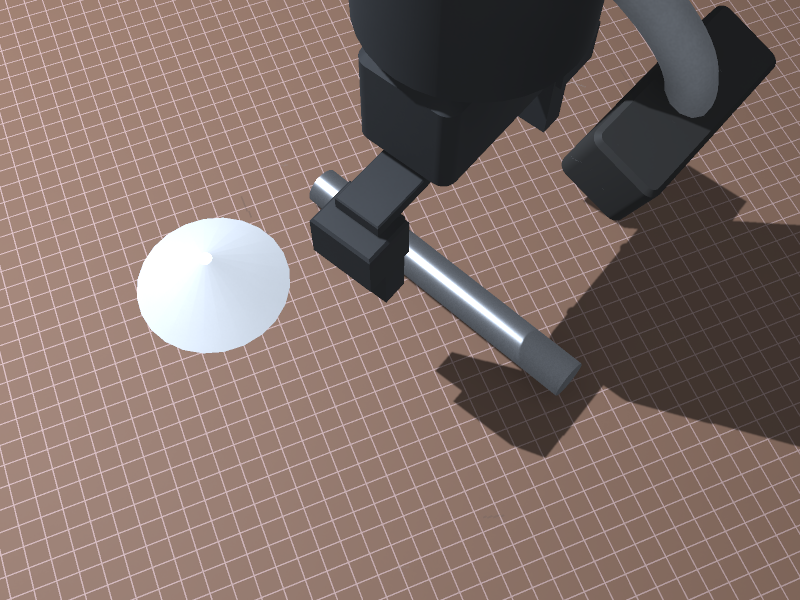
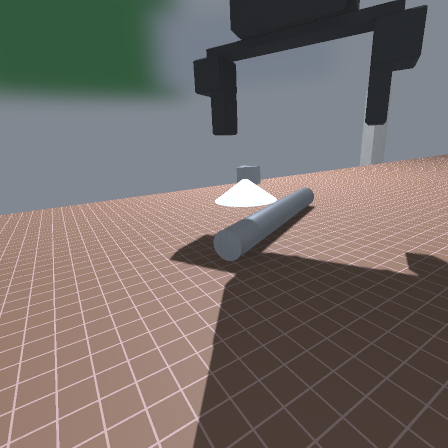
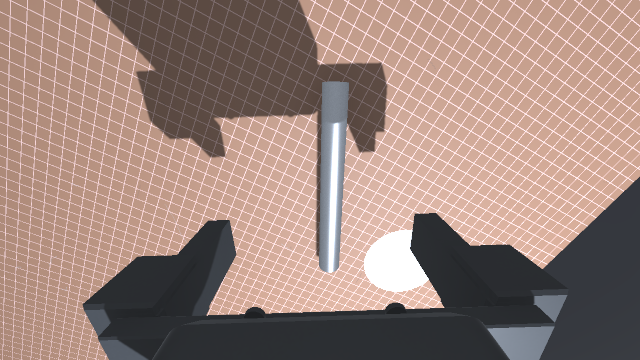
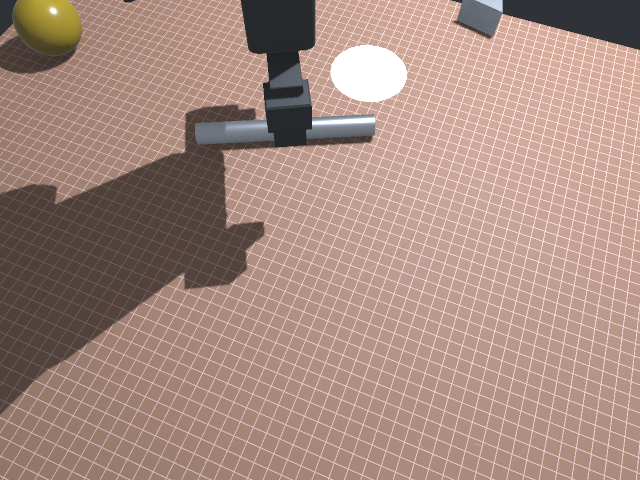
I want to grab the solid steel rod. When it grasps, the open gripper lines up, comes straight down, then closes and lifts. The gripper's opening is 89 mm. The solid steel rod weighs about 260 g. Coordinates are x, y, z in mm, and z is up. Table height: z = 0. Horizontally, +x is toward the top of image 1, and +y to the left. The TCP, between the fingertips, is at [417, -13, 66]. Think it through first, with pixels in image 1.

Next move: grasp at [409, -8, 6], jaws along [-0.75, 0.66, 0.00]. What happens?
Open fingertips: [370, 351] and [501, 218]
Their height above the table: 6 mm
Way in: clear.
The fingers overlap it by 11 mm from their tips.
Width at the pads: 16 mm
Once gripped, the pads press on it head-on.
Weight: about 260 g
Center of mass: [439, 277], 1 mm horizontally from the middle of where it's gripped
The pads can hold that.
Answer: It's held firmly, and lifts cleanly.
